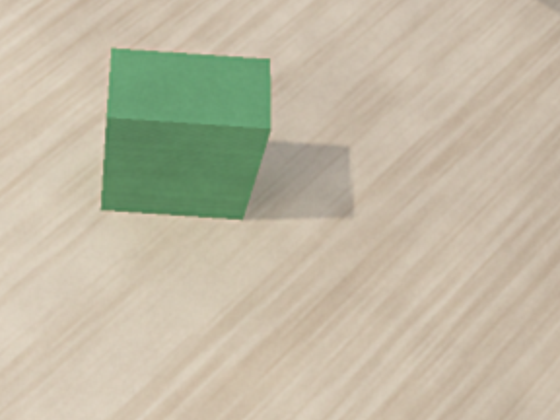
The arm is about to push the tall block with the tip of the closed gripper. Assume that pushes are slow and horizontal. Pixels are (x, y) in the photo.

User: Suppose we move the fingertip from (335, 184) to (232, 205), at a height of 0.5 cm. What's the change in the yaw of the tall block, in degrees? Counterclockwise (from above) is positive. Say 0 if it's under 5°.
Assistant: -11
